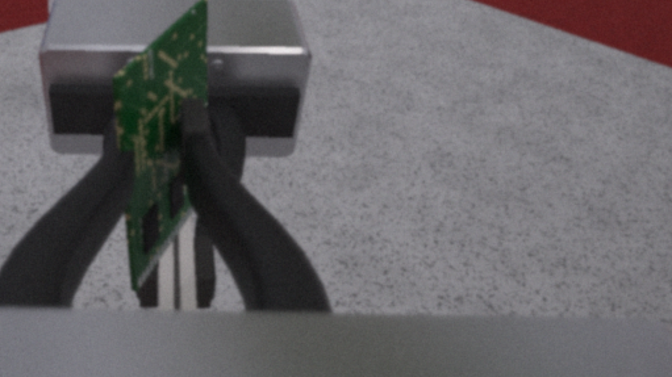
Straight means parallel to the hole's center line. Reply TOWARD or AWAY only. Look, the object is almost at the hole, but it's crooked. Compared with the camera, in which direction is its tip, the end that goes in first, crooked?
AWAY

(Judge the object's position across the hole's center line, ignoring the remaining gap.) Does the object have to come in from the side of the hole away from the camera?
No

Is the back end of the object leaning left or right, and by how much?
Left, 2°

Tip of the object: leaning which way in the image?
Right

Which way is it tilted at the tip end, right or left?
right

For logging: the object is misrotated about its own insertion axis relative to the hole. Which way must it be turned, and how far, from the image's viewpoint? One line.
counterclockwise 29 degrees

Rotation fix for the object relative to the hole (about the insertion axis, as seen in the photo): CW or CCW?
CCW

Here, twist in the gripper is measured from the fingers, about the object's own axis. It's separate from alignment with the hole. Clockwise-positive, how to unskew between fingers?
-29°

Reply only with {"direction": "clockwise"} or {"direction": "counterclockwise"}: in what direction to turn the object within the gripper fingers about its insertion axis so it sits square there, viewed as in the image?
{"direction": "counterclockwise"}

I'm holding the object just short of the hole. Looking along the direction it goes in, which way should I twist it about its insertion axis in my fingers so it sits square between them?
Counterclockwise

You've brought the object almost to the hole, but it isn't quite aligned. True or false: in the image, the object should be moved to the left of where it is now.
False
